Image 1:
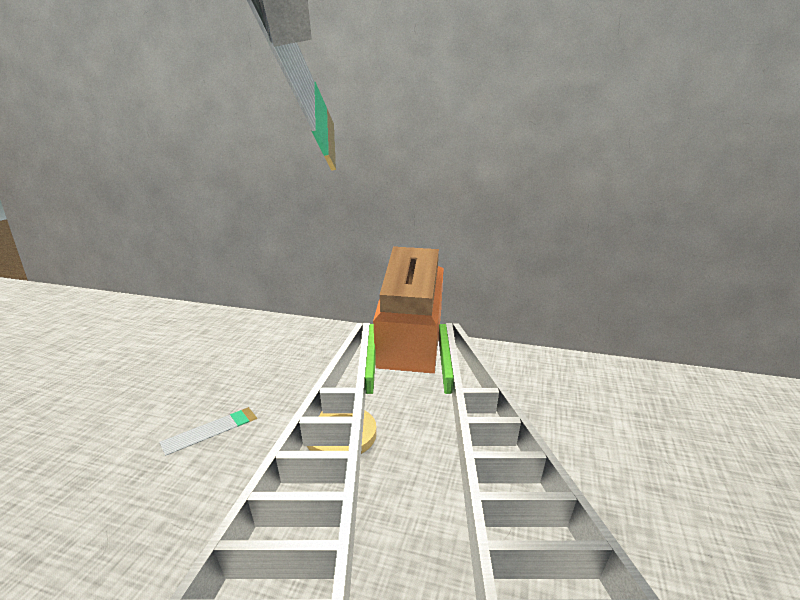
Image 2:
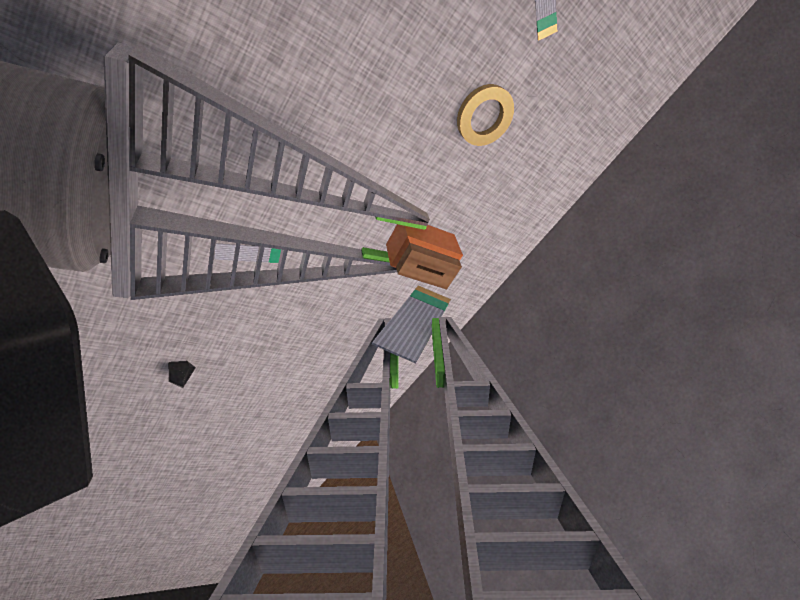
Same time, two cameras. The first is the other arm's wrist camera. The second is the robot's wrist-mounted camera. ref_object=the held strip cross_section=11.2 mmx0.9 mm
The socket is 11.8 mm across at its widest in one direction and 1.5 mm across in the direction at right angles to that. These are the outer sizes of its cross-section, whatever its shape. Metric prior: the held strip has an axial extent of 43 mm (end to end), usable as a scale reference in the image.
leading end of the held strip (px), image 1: (332, 146)
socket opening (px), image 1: (411, 270)
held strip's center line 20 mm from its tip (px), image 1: (289, 54)
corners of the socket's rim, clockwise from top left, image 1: (410, 257), (416, 258), (411, 283), (405, 283)
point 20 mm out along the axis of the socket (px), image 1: (411, 194)
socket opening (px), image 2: (430, 270)
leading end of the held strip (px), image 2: (434, 293)
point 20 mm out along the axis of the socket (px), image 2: (440, 304)
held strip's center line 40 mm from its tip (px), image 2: (397, 347)
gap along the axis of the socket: 35 mm
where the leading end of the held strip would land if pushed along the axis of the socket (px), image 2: (415, 232)
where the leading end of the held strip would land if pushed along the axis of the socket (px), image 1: (346, 298)

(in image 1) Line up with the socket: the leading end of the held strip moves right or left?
right

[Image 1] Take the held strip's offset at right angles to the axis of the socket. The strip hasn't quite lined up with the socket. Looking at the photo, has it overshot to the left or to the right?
It has overshot to the left.

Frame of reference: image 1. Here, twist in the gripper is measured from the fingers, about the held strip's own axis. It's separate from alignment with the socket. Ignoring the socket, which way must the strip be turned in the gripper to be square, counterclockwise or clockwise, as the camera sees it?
It must be turned counterclockwise in the gripper.

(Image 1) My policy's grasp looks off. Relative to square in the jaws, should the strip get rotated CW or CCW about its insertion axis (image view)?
CCW

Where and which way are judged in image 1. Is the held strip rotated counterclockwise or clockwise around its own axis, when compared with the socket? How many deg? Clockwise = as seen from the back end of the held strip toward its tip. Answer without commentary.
counterclockwise, 9.6°

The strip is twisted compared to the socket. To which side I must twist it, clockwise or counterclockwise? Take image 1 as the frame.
Clockwise

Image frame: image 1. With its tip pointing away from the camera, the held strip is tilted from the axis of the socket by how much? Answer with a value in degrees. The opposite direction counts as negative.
29.3

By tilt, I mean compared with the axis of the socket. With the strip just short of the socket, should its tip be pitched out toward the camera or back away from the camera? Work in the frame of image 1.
Out toward the camera

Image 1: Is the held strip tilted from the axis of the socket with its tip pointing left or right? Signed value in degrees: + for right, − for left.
12.6

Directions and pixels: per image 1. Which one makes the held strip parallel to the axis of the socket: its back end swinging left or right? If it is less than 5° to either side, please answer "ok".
right

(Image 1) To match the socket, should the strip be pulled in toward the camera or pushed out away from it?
Pushed out

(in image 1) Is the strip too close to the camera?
Yes.
